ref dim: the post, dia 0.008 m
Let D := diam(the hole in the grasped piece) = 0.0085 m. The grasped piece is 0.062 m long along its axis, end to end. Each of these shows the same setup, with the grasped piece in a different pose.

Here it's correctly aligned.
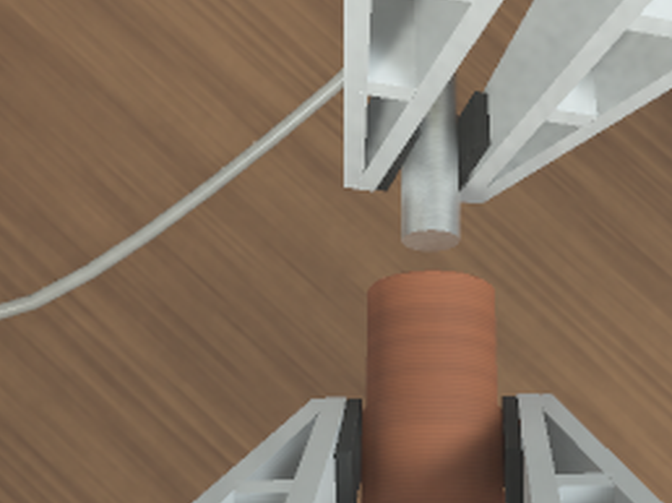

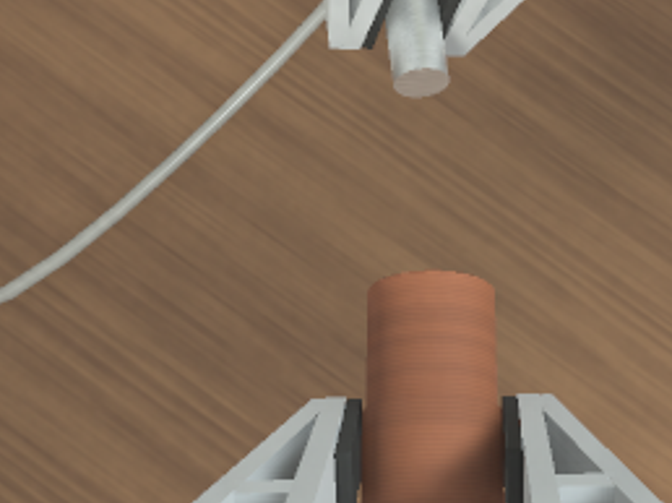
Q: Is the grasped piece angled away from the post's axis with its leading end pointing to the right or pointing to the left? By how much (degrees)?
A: right, 7°
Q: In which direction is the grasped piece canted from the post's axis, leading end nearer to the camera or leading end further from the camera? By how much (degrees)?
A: nearer, 1°
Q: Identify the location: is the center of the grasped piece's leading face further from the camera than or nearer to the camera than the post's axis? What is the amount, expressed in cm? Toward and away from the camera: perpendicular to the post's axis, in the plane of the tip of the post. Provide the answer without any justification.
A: further, 0.3 cm
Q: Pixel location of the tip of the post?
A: [421, 83]

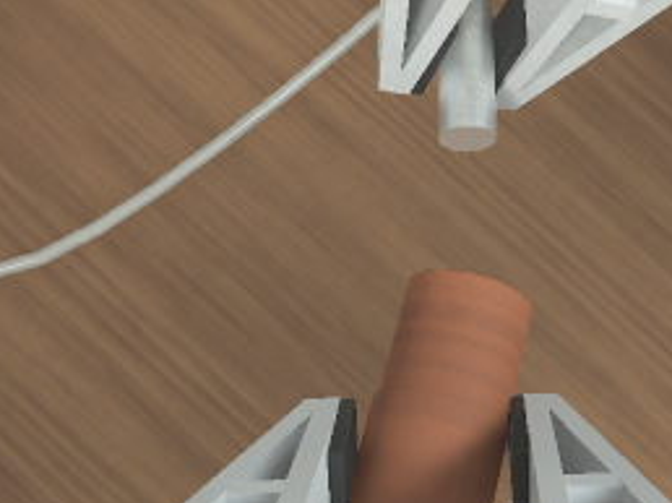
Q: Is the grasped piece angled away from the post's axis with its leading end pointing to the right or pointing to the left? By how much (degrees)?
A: right, 14°
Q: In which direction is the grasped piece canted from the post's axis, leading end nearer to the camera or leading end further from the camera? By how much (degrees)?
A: further, 2°
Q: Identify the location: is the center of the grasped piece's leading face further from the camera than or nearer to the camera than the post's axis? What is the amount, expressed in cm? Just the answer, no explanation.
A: further, 0.4 cm
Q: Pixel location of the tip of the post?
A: [467, 139]

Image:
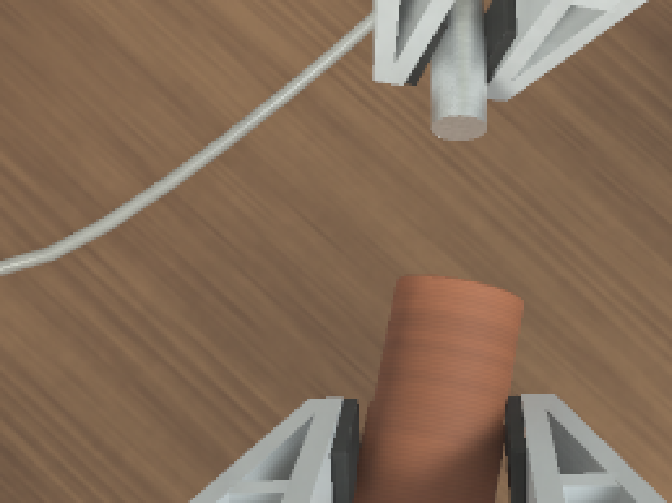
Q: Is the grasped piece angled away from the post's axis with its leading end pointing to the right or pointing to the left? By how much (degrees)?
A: right, 11°
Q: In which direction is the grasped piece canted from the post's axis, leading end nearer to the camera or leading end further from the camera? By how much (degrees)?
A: nearer, 9°
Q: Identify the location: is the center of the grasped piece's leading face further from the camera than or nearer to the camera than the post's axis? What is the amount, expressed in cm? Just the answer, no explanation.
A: nearer, 0.2 cm
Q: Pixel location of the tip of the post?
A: [459, 128]

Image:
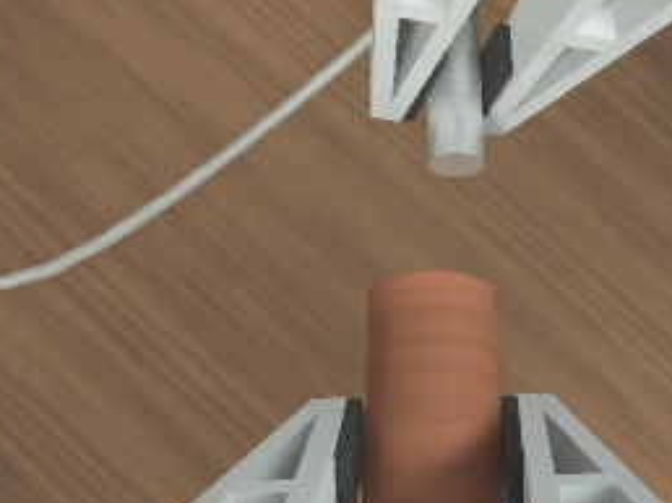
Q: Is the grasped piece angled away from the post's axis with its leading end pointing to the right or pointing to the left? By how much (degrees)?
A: 0°
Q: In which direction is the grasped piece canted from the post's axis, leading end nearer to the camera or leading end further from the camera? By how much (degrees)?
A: 0°
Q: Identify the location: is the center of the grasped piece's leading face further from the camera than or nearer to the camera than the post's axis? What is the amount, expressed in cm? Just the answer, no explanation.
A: nearer, 0.4 cm
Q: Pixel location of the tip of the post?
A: [455, 165]

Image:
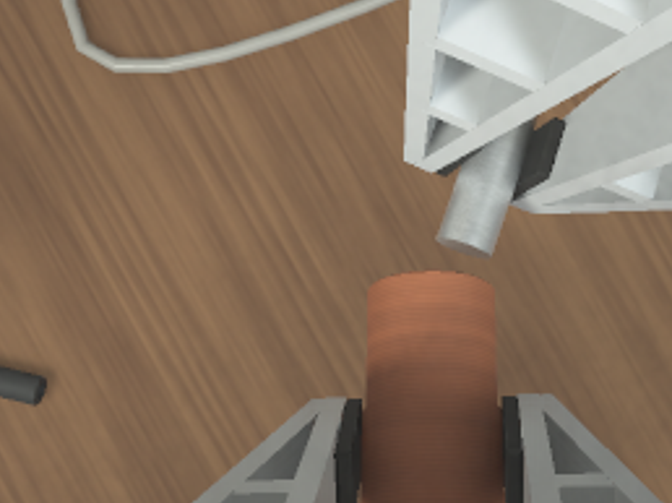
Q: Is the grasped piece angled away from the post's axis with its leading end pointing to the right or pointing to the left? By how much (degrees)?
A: left, 18°
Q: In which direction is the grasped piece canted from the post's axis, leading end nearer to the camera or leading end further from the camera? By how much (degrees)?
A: further, 12°
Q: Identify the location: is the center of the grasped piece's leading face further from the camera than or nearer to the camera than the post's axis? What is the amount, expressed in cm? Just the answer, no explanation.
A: nearer, 0.1 cm
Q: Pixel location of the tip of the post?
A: [463, 248]
